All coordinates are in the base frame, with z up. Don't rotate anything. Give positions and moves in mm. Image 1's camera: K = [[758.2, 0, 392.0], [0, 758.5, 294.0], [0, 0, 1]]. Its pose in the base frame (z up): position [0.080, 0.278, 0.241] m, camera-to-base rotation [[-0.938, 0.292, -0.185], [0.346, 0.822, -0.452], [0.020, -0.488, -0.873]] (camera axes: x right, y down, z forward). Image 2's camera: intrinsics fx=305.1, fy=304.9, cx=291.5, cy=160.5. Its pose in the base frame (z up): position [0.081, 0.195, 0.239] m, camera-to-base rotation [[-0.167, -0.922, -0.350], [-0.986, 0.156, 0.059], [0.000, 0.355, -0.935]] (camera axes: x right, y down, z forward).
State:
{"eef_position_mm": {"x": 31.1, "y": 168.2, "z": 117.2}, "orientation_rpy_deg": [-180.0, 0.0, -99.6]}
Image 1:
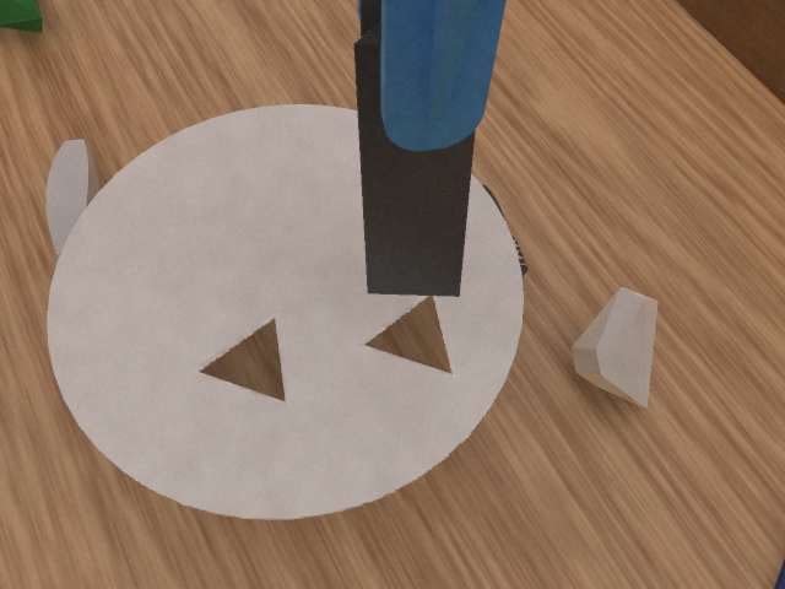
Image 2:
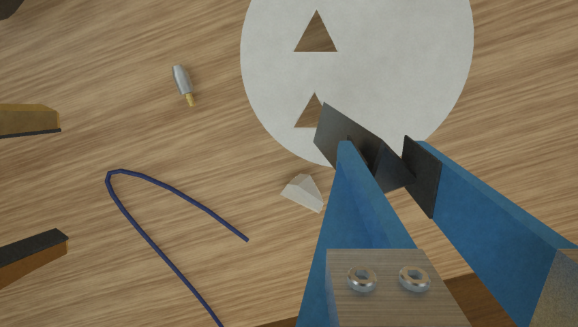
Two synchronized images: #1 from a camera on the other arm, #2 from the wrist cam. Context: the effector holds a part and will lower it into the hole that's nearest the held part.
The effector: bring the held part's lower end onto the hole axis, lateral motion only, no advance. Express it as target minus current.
{"x": 1.2, "y": 7.5, "z": 0.0}

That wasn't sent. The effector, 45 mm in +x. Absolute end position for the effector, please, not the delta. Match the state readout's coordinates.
{"x": 76.1, "y": 168.2, "z": 117.2}
